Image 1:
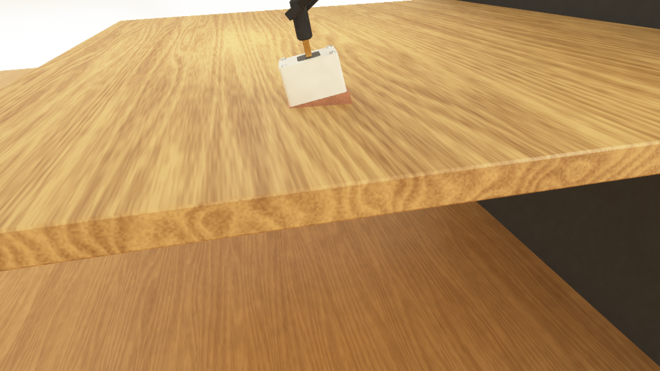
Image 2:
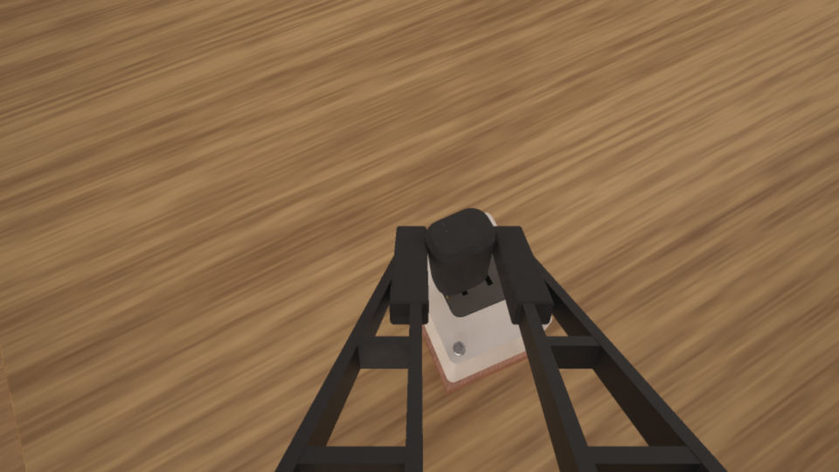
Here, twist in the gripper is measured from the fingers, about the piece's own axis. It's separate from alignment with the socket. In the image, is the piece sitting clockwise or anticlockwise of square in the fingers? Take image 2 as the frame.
anticlockwise
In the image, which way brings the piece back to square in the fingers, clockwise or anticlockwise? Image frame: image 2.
clockwise
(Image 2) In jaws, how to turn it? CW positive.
+24°
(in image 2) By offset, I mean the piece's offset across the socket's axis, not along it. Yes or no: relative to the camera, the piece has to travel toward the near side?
No
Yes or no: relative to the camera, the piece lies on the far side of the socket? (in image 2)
No
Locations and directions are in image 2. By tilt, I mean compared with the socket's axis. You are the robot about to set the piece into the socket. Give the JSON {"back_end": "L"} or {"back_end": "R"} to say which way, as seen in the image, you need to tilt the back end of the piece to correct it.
{"back_end": "R"}
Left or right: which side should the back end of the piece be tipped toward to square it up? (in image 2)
Right
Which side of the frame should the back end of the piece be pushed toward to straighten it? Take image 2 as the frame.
Right
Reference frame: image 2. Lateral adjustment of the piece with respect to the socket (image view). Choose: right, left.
Right
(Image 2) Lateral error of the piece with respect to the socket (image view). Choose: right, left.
Left
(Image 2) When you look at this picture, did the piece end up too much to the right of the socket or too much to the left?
left
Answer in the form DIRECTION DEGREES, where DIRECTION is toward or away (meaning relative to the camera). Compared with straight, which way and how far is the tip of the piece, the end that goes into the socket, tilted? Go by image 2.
away 5
